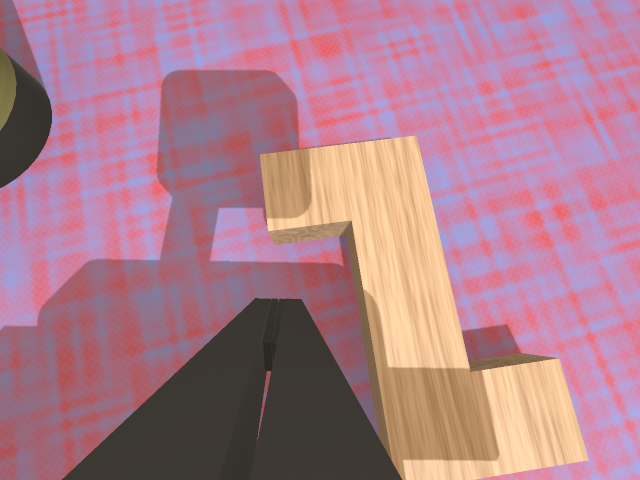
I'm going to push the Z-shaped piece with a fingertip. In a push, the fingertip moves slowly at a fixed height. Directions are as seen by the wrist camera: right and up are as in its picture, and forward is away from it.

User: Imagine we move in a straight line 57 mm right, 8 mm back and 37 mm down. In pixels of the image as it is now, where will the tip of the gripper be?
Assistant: [502, 465]

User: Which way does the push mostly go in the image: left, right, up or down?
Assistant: right

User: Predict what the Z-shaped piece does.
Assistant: It slides, and turns counterclockwise by about 25° (seen from above).
